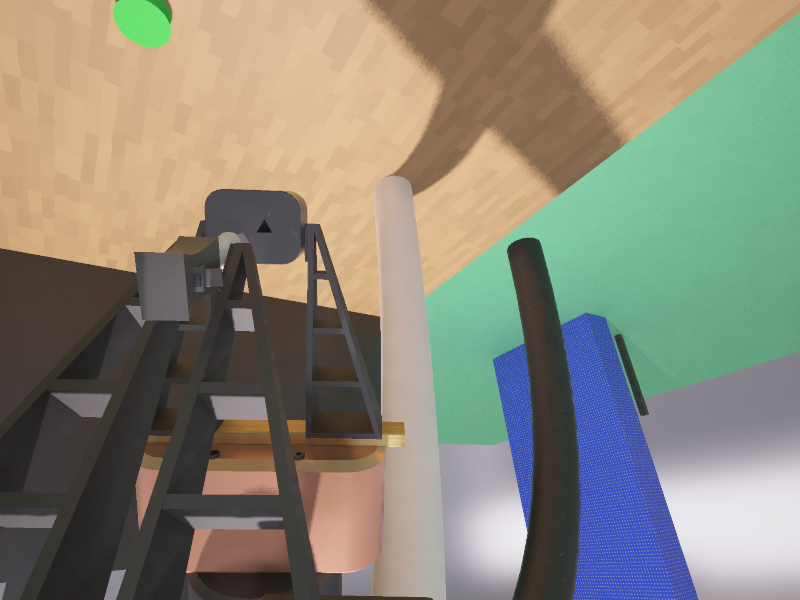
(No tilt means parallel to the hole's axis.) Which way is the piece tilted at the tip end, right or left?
Left

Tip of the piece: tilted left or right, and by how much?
Left by 1.7°

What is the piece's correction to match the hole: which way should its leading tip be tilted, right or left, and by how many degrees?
Right, 1.7 degrees

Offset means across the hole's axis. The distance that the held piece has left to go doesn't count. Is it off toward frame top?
No

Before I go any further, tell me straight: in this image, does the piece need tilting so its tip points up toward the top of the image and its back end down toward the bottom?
No
